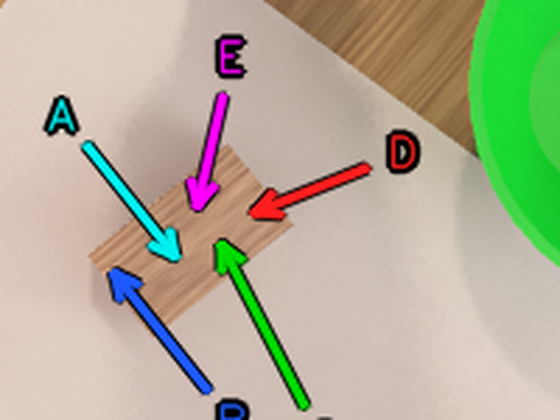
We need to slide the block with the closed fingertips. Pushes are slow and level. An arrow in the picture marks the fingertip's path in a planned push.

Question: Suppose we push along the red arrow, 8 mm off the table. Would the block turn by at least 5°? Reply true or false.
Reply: false
